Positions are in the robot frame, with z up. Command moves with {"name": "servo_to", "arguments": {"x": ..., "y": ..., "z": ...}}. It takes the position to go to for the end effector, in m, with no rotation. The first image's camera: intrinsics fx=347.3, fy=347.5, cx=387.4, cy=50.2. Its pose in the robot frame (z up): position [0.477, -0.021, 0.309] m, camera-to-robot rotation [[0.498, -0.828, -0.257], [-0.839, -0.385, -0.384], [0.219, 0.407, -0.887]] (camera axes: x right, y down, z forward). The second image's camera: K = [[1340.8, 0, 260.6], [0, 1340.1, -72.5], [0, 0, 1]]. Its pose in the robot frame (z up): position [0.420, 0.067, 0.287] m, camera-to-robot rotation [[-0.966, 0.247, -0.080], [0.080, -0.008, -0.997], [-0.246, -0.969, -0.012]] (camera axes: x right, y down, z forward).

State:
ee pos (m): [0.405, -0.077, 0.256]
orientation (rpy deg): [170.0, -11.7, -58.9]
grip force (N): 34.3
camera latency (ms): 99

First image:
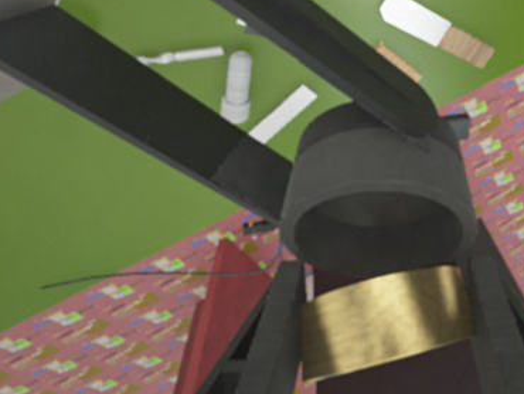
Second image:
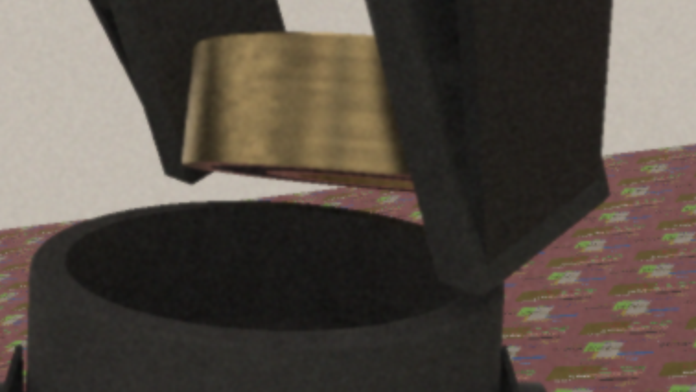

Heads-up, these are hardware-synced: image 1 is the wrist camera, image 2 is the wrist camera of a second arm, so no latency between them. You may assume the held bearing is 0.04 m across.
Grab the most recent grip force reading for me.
34.3 N

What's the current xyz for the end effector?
[0.405, -0.077, 0.256]

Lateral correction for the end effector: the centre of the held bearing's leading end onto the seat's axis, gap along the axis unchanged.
{"name": "servo_to", "arguments": {"x": 0.416, "y": -0.069, "z": 0.259}}
